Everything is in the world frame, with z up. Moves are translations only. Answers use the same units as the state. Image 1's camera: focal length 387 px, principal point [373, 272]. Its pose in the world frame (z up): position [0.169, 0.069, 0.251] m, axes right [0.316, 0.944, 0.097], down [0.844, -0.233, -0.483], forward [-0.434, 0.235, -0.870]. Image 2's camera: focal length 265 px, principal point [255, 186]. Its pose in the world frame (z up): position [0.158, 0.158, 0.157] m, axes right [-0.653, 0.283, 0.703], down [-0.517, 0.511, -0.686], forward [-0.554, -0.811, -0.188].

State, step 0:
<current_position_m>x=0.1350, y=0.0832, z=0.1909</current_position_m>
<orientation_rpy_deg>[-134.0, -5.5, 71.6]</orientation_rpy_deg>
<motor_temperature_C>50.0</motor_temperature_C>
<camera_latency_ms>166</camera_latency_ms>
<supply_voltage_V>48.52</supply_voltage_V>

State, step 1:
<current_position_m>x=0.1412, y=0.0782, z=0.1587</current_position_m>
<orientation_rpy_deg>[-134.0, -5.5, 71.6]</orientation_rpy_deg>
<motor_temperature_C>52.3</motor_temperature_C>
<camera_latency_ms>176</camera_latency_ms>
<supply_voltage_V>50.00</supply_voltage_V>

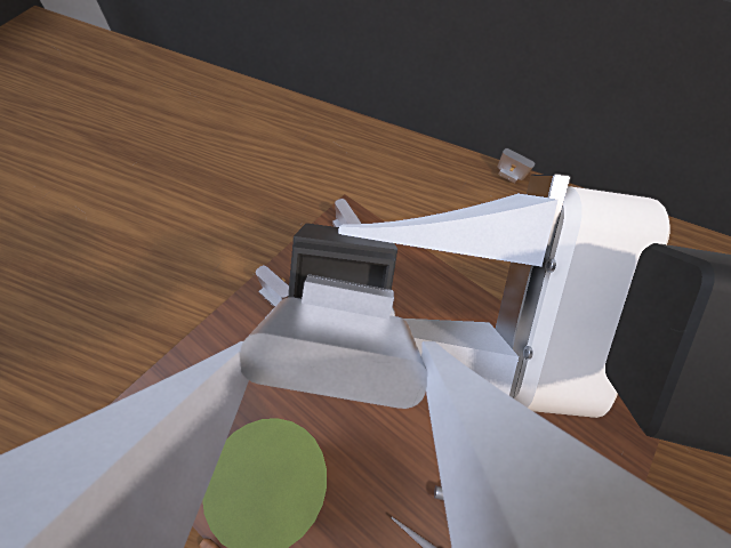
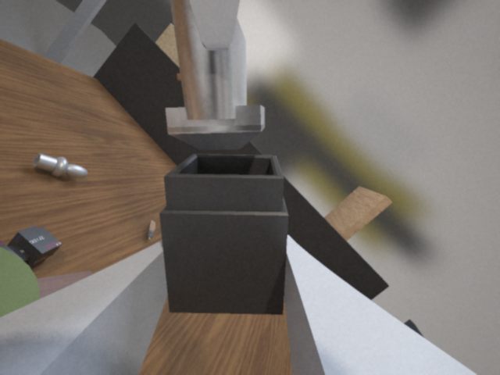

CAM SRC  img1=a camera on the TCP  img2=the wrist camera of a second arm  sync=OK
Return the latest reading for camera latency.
176 ms
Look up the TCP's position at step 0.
x=0.1350, y=0.0832, z=0.1909
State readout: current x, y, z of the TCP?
x=0.1412, y=0.0782, z=0.1587
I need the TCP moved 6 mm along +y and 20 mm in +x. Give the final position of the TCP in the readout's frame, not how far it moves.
x=0.1612, y=0.0842, z=0.1587
